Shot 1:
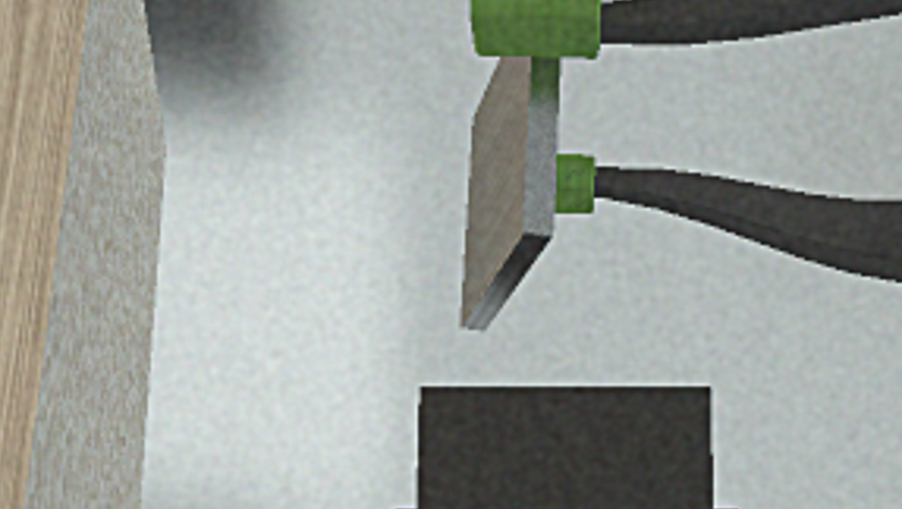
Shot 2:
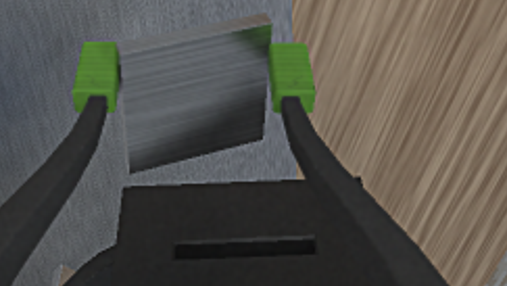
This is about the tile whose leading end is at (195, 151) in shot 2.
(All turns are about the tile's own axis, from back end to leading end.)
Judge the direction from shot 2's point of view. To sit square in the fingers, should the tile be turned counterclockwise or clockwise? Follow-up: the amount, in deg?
19.3° clockwise
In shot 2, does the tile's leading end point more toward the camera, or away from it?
away
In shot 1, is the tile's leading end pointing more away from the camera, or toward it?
toward
